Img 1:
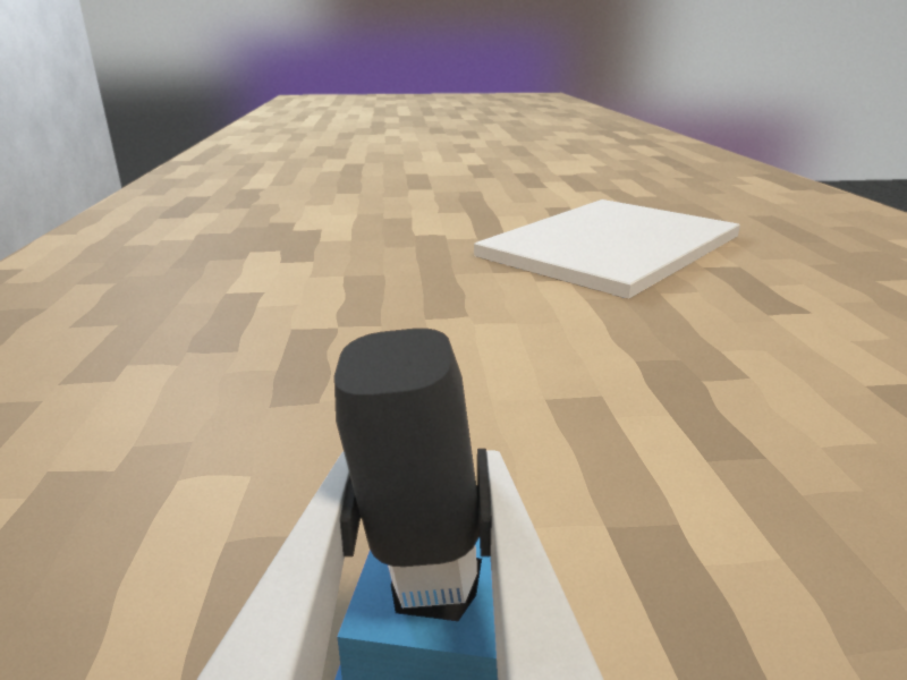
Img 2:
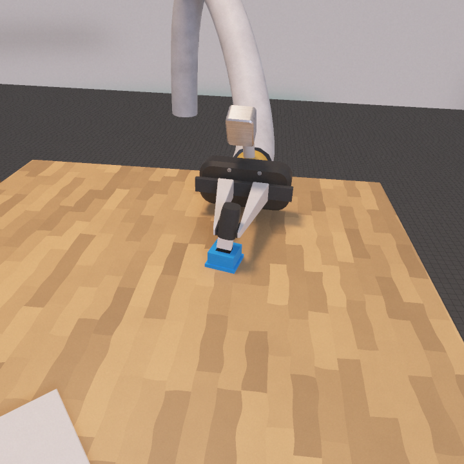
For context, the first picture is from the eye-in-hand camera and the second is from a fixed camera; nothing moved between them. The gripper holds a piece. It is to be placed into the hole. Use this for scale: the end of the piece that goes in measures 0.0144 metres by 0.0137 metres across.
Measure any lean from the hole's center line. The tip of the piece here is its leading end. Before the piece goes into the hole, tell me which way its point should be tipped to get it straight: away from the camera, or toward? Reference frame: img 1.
Toward

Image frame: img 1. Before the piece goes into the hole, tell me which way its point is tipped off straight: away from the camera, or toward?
Away

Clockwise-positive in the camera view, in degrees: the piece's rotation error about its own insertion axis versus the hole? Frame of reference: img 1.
-9°

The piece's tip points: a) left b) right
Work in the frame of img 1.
b

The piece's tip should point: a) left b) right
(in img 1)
a

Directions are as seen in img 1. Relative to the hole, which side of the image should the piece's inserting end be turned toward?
Left
